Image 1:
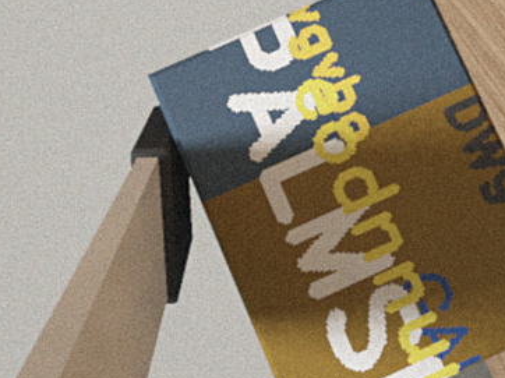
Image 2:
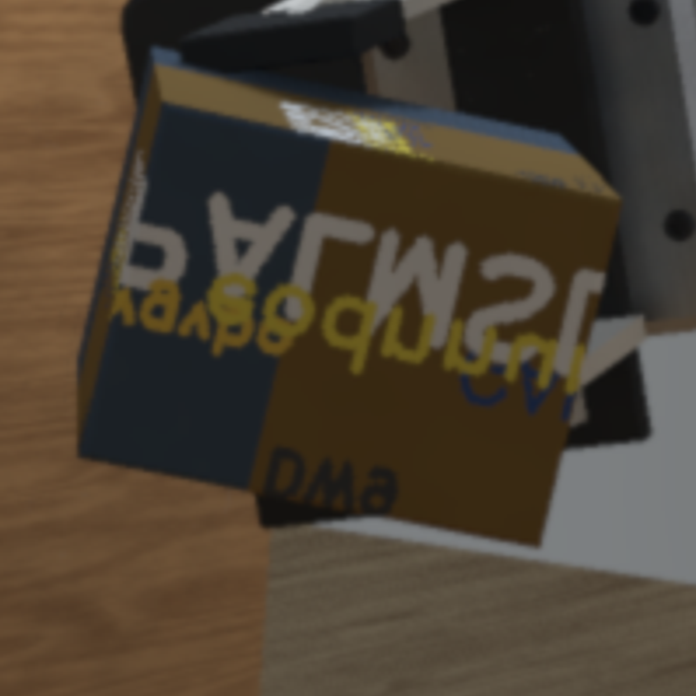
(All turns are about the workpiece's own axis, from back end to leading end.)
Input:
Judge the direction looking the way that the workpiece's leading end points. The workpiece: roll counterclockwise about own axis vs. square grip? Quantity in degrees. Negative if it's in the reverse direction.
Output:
22.6
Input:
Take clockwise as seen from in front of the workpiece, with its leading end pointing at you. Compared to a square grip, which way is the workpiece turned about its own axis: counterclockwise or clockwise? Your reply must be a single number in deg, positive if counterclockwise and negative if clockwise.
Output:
-22.6
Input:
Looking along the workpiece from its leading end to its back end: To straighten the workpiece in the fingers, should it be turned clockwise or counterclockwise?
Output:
Counterclockwise
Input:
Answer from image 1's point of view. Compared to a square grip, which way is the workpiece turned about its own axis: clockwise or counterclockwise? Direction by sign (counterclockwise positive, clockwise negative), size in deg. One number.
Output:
22.6
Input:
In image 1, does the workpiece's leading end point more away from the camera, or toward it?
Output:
Away
